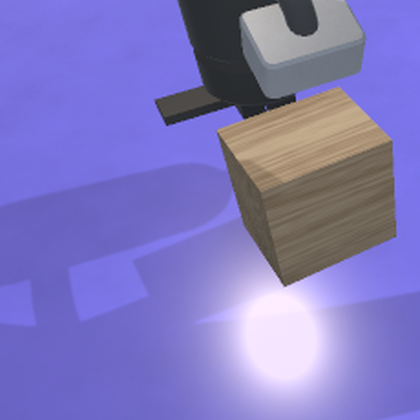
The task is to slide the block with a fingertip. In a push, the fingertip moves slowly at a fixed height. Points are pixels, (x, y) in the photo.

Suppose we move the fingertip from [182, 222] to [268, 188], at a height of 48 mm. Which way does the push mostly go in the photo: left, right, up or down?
right

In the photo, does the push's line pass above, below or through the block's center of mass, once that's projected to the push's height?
Through it

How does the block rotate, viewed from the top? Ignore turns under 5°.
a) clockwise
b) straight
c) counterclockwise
b
